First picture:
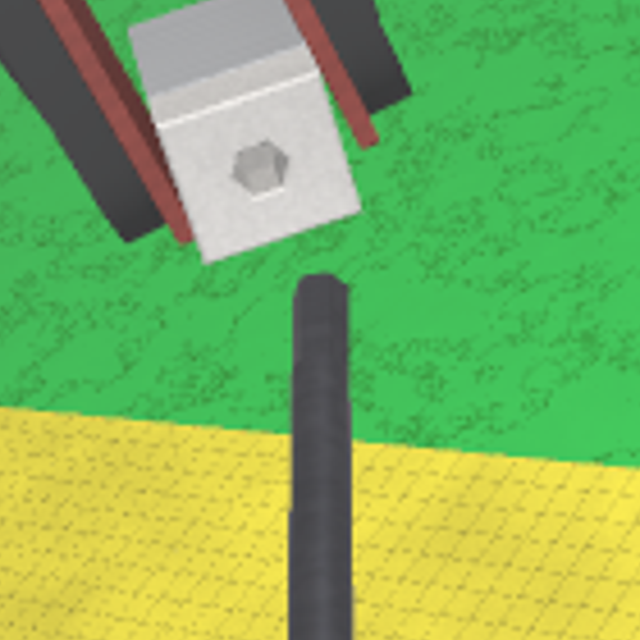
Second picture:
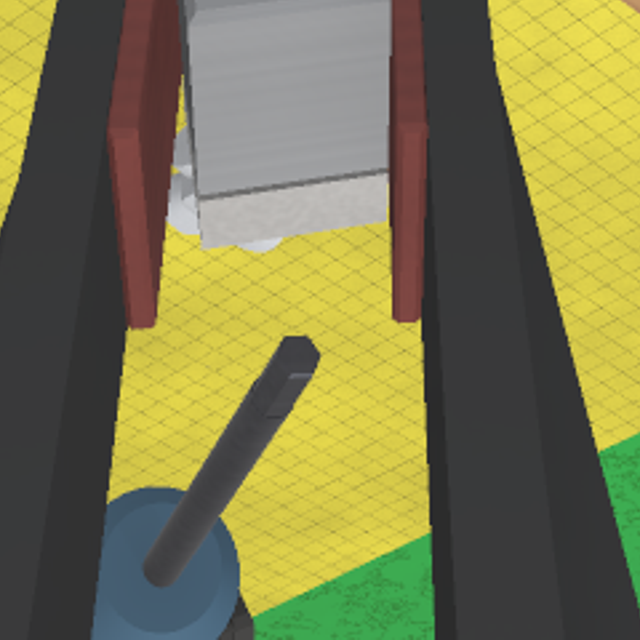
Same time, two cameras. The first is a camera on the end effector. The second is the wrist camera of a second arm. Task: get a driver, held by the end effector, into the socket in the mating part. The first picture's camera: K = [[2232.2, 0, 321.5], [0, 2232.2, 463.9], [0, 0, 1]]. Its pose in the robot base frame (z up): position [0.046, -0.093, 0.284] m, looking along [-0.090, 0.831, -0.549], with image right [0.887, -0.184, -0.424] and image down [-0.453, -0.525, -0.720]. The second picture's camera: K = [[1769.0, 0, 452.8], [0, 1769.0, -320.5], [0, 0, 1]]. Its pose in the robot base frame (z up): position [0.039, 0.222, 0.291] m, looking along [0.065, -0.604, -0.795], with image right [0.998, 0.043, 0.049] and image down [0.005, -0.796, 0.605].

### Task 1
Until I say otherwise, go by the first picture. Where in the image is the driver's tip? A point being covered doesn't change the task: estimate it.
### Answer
(320, 289)
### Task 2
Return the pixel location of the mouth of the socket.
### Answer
(261, 171)
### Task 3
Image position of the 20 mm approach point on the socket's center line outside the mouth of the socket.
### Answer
(296, 263)
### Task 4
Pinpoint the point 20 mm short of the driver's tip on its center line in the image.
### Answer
(320, 469)
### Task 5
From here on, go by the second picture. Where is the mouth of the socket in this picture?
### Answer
(283, 168)
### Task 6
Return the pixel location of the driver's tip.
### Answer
(299, 355)
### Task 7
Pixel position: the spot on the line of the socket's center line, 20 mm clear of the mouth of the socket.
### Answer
(286, 307)
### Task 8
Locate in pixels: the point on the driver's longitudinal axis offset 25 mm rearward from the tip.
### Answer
(237, 450)
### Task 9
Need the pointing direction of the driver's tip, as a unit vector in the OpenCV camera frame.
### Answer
[0.32, -0.66, -0.68]
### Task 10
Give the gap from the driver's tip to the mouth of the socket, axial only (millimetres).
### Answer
27
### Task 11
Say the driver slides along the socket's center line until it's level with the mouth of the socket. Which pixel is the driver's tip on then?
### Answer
(296, 172)
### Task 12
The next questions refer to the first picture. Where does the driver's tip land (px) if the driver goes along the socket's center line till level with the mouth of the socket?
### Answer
(270, 161)
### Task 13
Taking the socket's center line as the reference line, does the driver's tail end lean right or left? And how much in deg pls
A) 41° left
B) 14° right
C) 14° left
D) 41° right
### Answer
C
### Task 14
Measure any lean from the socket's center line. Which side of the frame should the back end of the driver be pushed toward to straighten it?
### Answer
Right
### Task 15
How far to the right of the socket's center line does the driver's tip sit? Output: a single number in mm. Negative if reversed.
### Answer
1
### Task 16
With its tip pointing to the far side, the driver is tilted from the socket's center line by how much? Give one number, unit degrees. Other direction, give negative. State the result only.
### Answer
-13
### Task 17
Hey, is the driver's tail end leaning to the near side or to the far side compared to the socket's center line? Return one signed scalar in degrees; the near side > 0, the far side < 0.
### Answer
-13
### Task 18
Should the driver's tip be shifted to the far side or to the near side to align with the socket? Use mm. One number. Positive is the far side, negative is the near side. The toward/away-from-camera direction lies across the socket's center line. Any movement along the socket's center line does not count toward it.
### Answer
1
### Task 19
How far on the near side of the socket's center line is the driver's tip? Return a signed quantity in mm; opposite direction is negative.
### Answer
1
